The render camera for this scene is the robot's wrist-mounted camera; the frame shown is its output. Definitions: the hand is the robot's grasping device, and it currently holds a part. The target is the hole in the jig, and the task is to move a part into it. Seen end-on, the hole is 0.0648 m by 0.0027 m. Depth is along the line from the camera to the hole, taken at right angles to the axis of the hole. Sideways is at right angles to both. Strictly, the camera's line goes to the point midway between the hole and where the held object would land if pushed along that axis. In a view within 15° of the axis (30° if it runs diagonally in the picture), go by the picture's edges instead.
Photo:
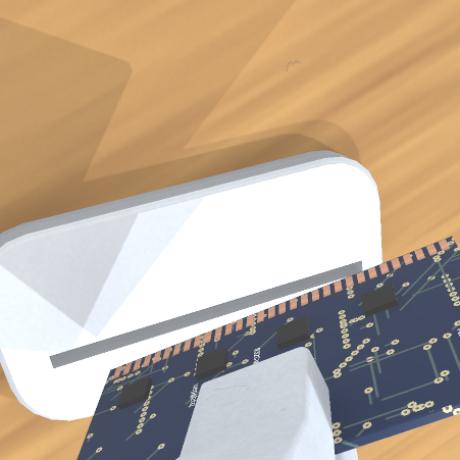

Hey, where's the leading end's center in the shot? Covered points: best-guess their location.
x=272, y=310
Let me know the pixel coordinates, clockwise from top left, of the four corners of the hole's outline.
x=49, y=356, x=361, y=260, x=362, y=272, x=54, y=368
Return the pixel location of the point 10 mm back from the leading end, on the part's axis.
x=272, y=340
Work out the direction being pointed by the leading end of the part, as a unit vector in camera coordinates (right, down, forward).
[0.00, -0.55, 0.84]
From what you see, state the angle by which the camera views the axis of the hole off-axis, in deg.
31
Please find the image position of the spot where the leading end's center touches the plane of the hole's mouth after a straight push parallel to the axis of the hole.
x=235, y=273
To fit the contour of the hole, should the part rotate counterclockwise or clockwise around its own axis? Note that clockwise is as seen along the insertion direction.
clockwise
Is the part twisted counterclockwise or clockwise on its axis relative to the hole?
counterclockwise
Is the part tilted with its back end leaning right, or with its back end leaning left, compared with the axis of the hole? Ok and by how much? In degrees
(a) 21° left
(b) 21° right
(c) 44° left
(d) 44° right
a
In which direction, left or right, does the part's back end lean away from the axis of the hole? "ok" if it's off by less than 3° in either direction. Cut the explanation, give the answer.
left
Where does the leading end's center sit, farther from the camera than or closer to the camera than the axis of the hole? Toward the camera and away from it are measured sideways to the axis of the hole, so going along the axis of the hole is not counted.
closer
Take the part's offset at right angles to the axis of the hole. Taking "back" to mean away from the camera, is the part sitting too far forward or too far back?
too far forward
